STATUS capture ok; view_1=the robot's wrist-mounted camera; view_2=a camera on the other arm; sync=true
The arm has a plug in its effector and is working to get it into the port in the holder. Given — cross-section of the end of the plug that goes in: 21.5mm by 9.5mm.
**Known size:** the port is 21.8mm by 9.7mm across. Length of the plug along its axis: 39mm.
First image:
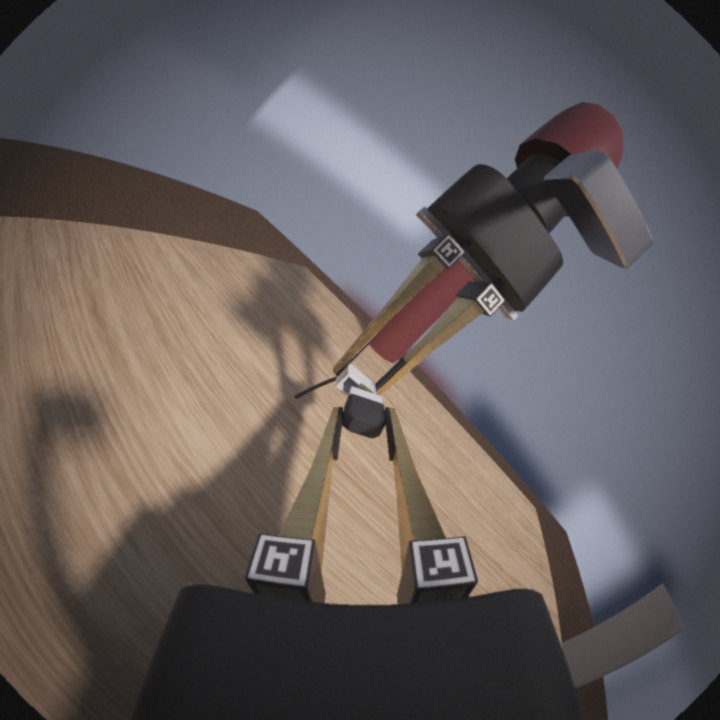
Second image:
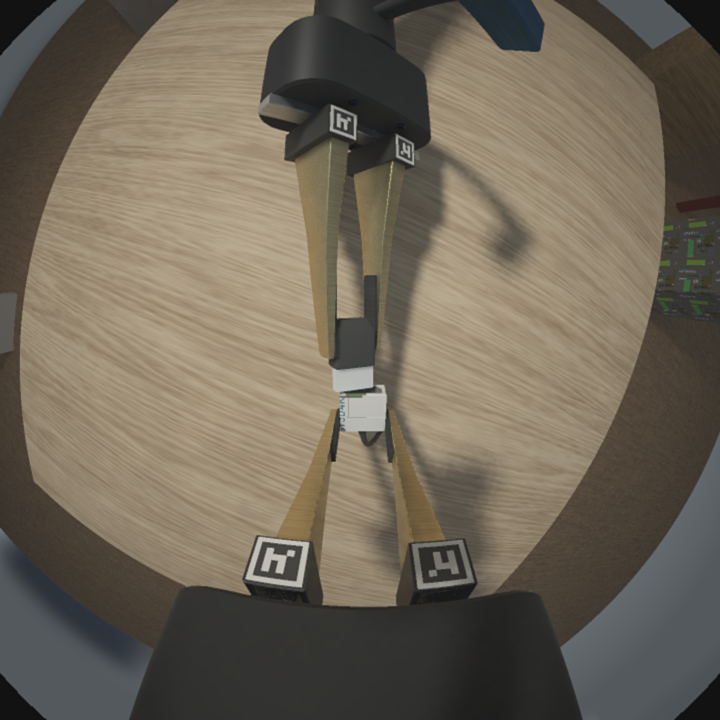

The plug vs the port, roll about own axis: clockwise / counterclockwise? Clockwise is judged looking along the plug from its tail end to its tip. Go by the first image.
Counterclockwise
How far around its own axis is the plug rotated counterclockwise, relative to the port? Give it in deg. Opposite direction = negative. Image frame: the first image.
21
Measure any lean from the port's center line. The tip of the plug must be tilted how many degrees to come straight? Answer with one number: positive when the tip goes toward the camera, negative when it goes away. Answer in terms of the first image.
-4°
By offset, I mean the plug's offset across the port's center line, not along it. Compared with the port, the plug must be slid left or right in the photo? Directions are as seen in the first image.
Left
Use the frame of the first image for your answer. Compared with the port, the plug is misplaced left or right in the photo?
Right
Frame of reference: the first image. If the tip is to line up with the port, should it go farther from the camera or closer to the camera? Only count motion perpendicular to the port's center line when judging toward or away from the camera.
Closer
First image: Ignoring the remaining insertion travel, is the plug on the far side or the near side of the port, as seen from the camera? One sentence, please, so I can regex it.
It is on the far side.
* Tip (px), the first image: (364, 397)
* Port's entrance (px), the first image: (356, 391)
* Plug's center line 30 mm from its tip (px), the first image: (363, 421)
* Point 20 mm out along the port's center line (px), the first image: (357, 404)
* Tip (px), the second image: (351, 387)
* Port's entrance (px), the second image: (362, 389)
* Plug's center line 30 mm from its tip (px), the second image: (351, 334)
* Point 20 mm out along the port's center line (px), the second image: (363, 356)
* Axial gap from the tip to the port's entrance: 1.9 mm
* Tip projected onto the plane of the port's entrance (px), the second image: (351, 390)
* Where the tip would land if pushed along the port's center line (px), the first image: (364, 396)
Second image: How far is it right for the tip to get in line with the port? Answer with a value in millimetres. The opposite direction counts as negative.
6.2
